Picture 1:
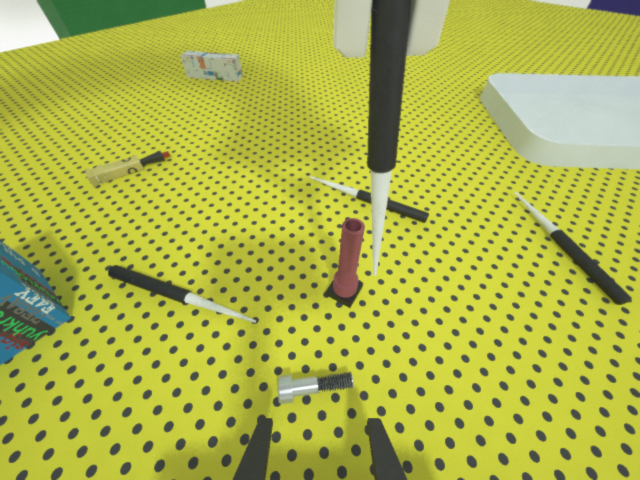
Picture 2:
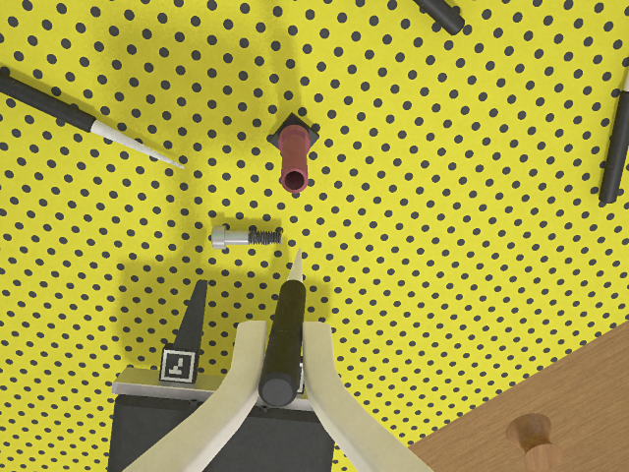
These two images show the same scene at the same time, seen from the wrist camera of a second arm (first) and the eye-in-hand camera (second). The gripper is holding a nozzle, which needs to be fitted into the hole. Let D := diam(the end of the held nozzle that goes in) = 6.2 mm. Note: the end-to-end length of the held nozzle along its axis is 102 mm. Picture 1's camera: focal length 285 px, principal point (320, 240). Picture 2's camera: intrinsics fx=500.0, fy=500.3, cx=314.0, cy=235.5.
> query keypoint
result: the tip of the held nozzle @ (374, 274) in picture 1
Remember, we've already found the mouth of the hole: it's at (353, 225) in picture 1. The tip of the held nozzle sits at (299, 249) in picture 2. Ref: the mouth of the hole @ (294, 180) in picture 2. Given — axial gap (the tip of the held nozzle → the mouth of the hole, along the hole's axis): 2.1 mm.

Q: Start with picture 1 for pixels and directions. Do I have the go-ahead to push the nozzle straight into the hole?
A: No. Tilt the nozzle's back end 7 degrees to the right and 10 degrees nearer to the camera, pivoting on its leading end. Shift the nozzle 12.7 mm to the left and 25.9 mm further from the camera. Then push it straight in.
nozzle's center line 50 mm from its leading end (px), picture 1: (382, 151)
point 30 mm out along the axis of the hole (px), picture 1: (361, 172)
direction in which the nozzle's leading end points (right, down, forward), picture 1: [0.08, 0.77, 0.63]
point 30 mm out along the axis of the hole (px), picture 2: (294, 213)
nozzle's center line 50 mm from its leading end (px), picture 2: (292, 297)
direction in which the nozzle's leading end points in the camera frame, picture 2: [0.02, -0.26, 0.96]
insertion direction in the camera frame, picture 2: [-0.04, -0.45, 0.89]
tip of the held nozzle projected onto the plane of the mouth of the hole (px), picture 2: (299, 247)
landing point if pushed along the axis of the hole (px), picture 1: (373, 277)
